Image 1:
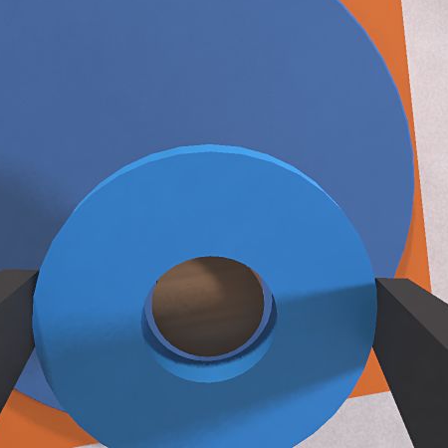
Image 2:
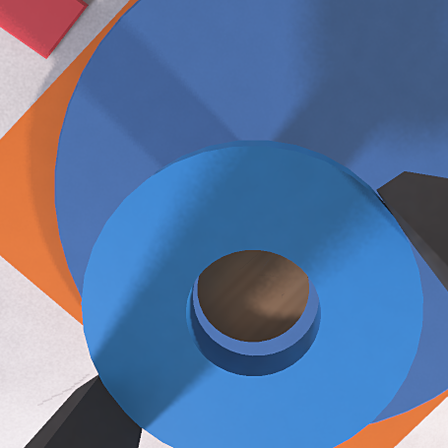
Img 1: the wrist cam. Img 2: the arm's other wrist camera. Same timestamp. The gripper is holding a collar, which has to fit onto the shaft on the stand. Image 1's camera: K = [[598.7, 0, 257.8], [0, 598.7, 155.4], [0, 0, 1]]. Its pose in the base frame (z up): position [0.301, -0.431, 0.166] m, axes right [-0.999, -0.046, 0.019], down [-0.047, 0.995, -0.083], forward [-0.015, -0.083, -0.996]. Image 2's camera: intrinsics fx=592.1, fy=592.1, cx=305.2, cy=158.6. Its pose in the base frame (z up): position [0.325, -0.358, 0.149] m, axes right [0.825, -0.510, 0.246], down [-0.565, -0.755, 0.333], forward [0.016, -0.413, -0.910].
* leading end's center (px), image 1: (209, 302)
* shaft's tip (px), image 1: (208, 305)
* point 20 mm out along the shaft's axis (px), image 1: (205, 367)
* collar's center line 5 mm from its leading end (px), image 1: (209, 315)
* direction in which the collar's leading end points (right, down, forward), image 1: [-0.10, -0.19, 0.98]
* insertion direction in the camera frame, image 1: [-0.06, -0.19, 0.98]
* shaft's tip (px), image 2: (253, 289)
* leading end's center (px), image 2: (256, 297)
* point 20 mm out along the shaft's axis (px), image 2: (248, 341)
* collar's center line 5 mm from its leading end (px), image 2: (254, 309)
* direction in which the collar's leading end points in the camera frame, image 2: [-0.02, -0.17, 0.98]
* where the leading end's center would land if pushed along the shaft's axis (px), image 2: (256, 294)
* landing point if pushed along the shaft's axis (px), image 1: (209, 299)

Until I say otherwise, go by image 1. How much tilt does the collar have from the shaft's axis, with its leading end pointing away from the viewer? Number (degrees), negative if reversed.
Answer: 0

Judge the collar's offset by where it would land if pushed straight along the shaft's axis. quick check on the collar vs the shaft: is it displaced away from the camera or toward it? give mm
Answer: toward the camera, 1.1 mm

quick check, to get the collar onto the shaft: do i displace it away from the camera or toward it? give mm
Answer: away from the camera, 1.1 mm

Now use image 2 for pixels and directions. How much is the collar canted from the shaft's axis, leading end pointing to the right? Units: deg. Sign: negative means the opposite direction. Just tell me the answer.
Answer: +2

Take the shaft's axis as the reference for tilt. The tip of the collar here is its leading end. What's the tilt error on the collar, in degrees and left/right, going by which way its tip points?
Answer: 2° right
